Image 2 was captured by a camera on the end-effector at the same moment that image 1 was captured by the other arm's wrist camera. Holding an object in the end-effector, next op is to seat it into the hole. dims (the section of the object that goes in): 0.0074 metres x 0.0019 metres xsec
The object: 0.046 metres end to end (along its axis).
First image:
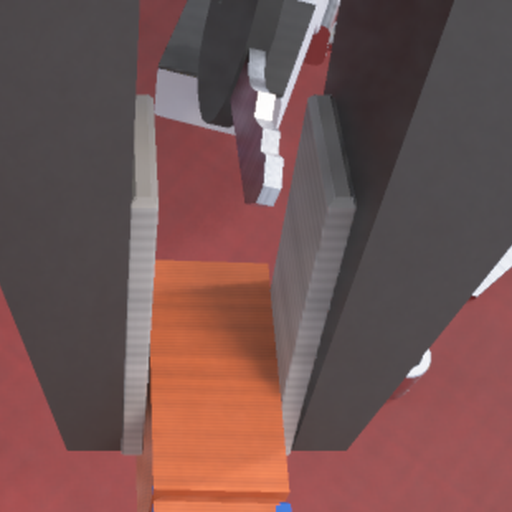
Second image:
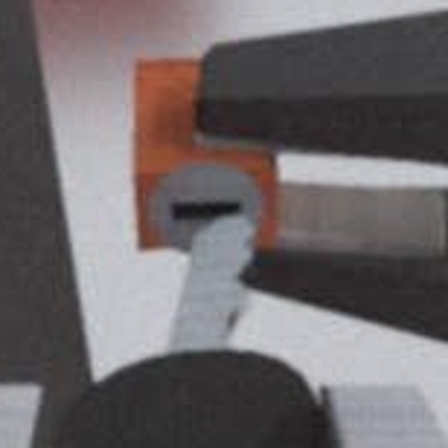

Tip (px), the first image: [268, 196]
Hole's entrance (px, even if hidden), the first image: [196, 315]
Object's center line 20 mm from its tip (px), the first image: [250, 85]
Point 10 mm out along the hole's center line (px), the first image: [192, 235]
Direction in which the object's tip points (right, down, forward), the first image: [0.00, 0.78, -0.62]
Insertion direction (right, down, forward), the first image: [0.00, 0.88, -0.48]
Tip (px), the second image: [235, 223]
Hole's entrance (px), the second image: [206, 210]
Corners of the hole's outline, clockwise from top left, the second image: [170, 202], [241, 199], [241, 219], [171, 221]
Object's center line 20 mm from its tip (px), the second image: [207, 345]
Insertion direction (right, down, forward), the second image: [-0.01, -0.70, 0.71]
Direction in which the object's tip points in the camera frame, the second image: [0.16, -0.70, 0.70]
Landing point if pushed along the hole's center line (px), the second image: [230, 154]
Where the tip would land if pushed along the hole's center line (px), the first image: [278, 299]

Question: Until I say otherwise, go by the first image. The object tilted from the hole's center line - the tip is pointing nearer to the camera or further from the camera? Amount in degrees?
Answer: 10° nearer

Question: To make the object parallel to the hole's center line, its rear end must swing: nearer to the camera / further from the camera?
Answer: Nearer

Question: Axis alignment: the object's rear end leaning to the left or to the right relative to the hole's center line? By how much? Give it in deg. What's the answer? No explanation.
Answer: 2° left

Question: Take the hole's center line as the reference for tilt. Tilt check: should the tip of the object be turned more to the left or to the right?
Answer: left

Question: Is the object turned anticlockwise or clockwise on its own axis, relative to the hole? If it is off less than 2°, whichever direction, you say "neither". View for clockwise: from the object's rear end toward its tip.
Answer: Anticlockwise

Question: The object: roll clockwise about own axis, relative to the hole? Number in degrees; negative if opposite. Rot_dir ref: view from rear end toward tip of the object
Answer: -11

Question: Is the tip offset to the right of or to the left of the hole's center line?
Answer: Right

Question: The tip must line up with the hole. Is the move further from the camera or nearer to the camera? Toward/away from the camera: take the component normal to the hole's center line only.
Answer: Further

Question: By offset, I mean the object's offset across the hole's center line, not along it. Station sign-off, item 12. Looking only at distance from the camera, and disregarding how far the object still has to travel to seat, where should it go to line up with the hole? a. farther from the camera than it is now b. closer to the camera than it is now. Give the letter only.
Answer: a

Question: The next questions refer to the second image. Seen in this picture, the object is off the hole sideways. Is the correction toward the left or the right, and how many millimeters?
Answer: Toward the left, 3 mm

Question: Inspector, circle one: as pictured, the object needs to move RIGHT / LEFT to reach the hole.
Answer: Left
